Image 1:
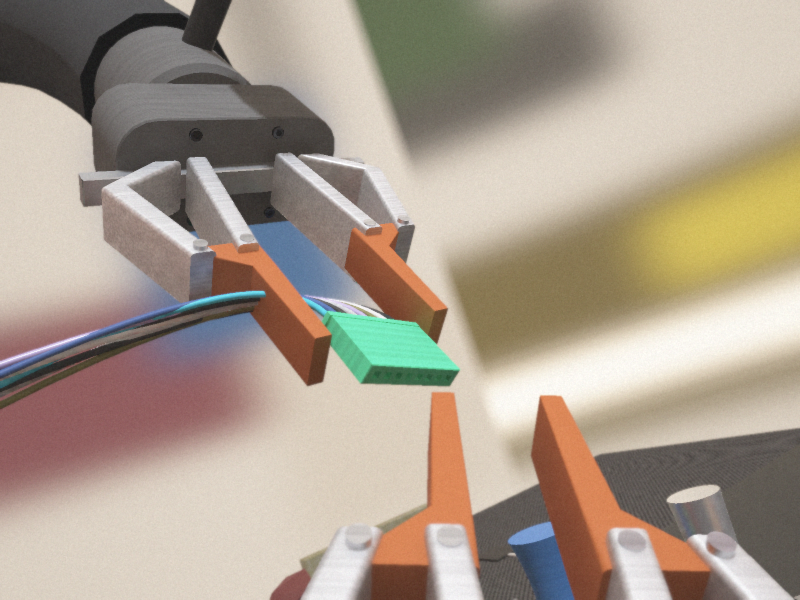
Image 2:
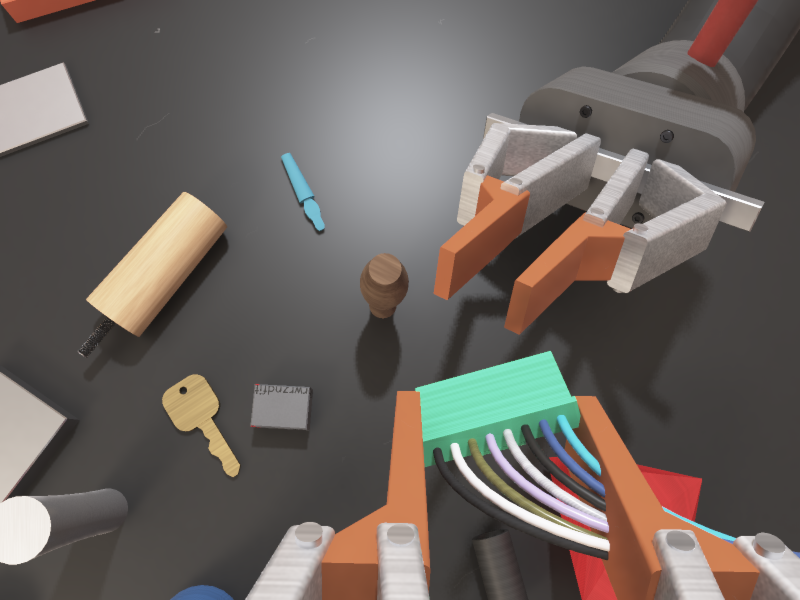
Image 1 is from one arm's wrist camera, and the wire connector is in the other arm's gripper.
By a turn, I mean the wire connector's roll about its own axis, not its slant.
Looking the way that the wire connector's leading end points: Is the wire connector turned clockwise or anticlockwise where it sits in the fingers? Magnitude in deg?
20° anticlockwise
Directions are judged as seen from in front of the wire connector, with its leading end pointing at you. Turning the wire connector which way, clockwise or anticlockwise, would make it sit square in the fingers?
Anticlockwise
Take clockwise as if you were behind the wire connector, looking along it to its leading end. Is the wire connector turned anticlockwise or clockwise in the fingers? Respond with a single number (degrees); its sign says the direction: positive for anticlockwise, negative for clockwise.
20
